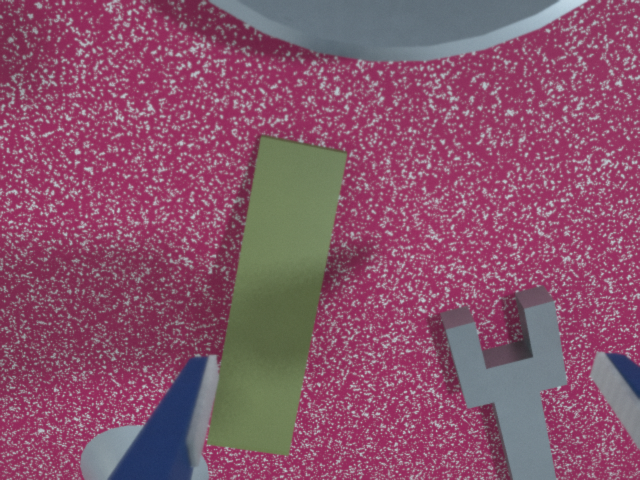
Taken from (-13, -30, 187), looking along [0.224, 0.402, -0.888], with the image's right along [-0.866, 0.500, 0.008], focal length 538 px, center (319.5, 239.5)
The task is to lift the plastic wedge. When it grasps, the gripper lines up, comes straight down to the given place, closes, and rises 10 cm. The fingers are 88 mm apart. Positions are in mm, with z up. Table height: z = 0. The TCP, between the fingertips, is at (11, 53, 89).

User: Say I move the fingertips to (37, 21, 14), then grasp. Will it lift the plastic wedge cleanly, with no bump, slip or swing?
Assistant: No.

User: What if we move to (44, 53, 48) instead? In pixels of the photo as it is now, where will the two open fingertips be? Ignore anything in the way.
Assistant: (152, 320) and (430, 318)
